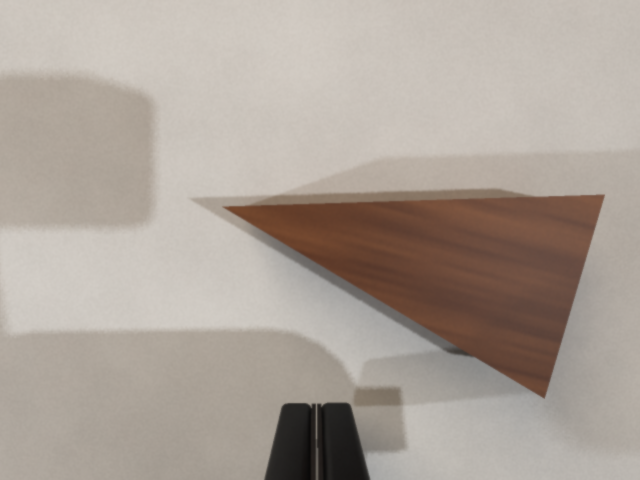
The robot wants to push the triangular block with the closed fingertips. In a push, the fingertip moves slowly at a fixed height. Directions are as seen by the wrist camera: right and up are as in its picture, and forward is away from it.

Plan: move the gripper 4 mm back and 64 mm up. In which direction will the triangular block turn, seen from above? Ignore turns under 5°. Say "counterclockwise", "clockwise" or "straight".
clockwise
